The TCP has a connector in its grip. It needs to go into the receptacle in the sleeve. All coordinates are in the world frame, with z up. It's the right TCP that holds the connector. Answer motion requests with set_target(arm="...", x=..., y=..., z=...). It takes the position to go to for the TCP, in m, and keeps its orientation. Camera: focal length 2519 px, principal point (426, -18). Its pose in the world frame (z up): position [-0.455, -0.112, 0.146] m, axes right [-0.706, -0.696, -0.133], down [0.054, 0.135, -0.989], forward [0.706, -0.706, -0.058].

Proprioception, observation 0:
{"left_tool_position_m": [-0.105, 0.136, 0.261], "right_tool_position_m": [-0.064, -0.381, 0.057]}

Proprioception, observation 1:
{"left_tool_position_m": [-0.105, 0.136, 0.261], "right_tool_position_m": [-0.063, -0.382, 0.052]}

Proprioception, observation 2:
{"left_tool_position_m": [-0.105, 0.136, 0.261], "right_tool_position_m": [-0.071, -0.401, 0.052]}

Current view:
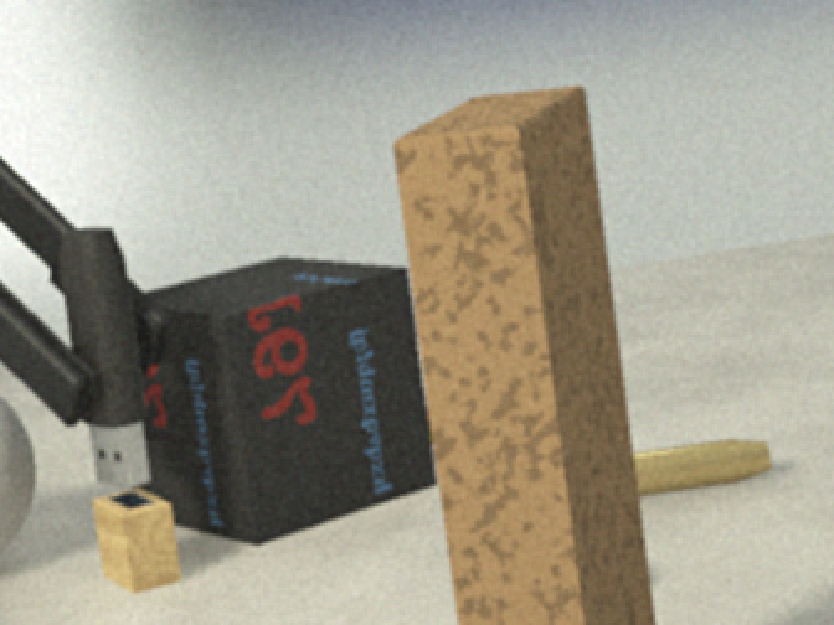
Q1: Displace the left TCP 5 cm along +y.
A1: set_target(arm="left", x=-0.105, y=0.186, z=0.261)
